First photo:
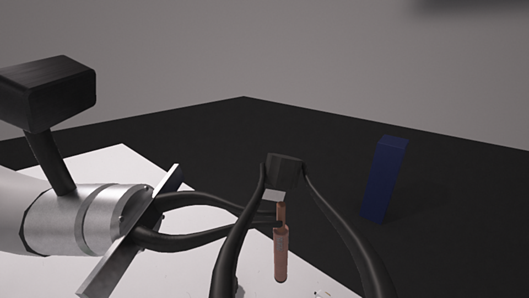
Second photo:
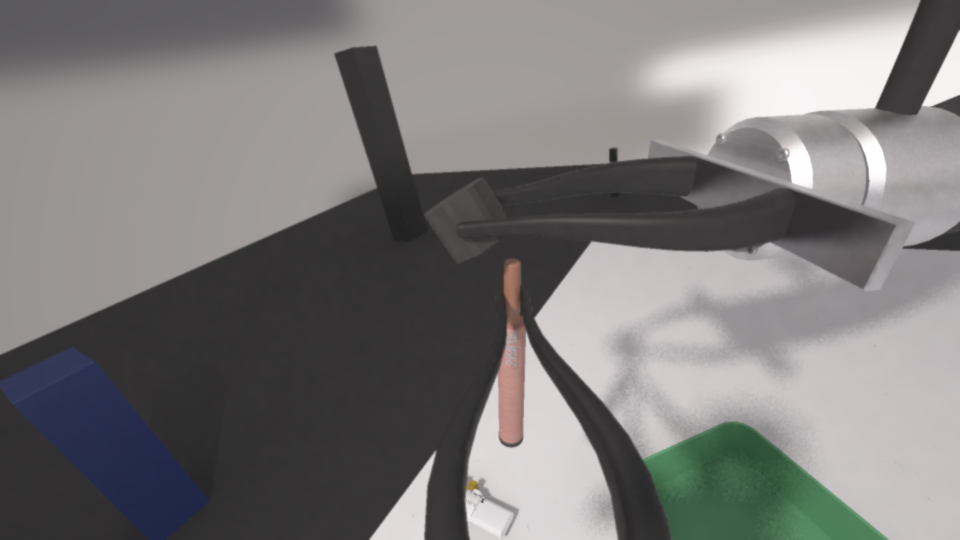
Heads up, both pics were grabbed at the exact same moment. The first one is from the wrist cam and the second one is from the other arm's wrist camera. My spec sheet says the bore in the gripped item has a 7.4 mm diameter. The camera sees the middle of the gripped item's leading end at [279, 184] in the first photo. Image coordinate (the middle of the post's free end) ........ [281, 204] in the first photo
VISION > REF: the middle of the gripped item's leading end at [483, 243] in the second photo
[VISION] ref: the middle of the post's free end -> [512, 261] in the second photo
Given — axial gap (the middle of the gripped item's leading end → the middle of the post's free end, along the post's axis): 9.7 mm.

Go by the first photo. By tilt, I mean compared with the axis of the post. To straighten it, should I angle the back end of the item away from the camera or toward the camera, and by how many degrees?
Toward the camera, 30 degrees
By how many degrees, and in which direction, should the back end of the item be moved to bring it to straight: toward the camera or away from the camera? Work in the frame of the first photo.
30°, toward the camera
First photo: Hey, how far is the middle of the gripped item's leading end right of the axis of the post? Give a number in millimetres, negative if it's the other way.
-1.3
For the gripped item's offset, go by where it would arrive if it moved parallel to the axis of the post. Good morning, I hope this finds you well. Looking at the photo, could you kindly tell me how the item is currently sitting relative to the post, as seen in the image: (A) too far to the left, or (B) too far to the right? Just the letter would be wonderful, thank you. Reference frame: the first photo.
A
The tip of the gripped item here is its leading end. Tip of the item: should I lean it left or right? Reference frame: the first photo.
Right.
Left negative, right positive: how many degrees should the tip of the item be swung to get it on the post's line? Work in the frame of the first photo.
12°
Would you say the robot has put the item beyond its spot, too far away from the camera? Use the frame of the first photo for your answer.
Yes
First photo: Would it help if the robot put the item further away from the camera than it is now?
No
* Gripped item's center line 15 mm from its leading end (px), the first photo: [283, 165]
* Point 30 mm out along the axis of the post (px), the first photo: [281, 174]
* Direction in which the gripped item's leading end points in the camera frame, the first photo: [-0.20, 0.98, 0.07]
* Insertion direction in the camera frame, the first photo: [0.02, 0.83, 0.55]
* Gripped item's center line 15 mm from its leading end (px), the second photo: [463, 212]
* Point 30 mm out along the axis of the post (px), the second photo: [512, 192]
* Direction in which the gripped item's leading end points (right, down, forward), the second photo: [0.52, 0.81, 0.26]
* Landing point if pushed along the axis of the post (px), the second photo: [484, 264]
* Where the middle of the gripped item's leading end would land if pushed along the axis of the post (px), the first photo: [279, 193]
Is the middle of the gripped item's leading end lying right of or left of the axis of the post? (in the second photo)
Left
